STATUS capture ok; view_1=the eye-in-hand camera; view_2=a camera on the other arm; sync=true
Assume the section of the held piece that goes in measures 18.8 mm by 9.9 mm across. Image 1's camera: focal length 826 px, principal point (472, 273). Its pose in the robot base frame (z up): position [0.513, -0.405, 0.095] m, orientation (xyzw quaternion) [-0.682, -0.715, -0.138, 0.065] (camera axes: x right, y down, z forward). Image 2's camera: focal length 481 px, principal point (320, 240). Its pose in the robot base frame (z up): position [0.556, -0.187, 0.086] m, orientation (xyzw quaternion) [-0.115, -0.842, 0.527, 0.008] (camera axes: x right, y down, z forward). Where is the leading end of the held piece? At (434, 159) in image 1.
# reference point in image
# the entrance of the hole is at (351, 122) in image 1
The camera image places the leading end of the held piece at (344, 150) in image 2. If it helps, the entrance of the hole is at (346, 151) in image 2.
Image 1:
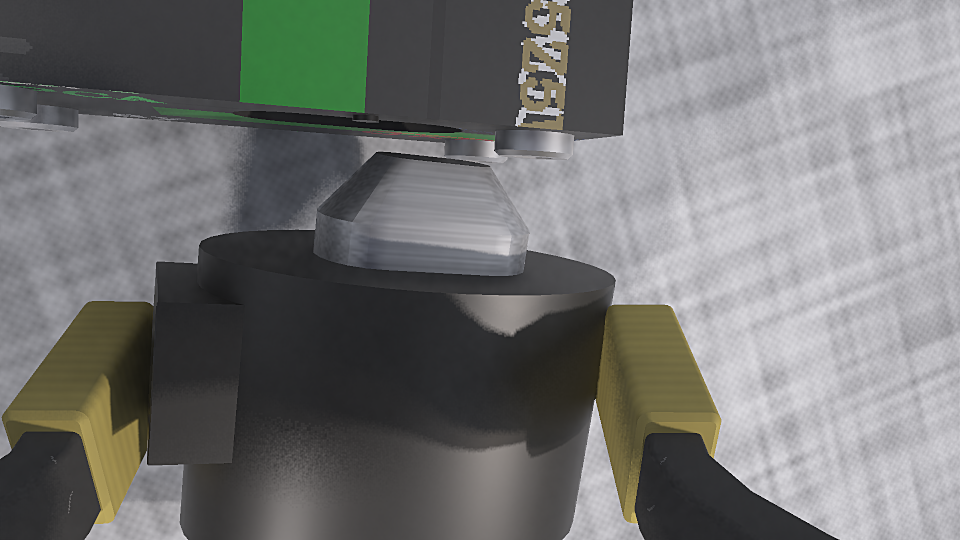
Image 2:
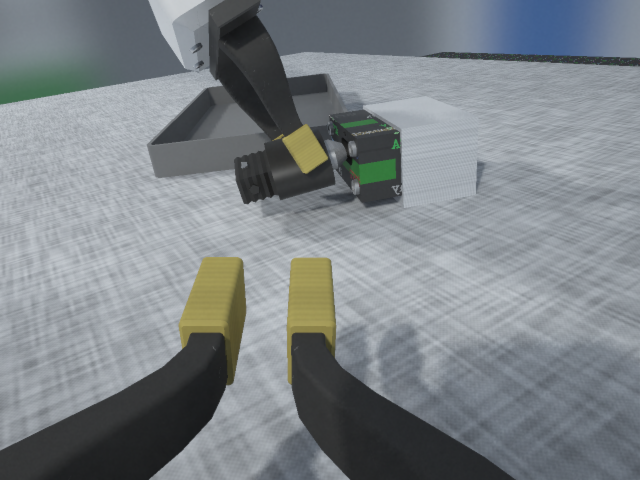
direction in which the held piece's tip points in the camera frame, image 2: [0.96, -0.28, 0.04]
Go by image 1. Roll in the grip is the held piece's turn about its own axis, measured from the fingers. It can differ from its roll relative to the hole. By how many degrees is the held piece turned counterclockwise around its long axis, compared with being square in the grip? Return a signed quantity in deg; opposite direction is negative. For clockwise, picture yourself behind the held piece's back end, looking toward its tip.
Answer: -19
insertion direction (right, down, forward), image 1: [0.06, -0.99, -0.10]
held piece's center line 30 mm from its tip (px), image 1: (393, 482)
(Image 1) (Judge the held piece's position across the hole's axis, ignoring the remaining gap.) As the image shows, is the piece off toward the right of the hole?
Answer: Yes
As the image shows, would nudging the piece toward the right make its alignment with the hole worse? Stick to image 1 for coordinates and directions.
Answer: Yes
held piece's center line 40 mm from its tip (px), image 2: (256, 175)
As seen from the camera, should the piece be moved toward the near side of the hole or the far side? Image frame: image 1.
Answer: far
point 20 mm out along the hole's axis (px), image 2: (303, 158)
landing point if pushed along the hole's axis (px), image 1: (435, 127)
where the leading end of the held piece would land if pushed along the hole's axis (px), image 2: (350, 149)
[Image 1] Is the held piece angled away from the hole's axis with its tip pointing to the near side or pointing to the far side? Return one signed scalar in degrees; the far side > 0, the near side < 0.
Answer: -7
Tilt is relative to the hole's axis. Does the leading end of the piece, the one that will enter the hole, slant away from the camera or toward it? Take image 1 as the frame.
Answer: toward
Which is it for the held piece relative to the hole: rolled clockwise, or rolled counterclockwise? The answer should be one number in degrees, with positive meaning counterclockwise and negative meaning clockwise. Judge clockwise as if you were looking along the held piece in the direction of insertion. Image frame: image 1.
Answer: -5
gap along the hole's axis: 2.7 mm
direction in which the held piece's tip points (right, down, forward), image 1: [0.14, -0.97, -0.21]
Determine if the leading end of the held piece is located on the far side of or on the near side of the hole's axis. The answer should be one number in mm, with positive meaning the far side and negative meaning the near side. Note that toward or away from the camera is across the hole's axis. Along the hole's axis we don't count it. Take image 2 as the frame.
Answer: -7.3
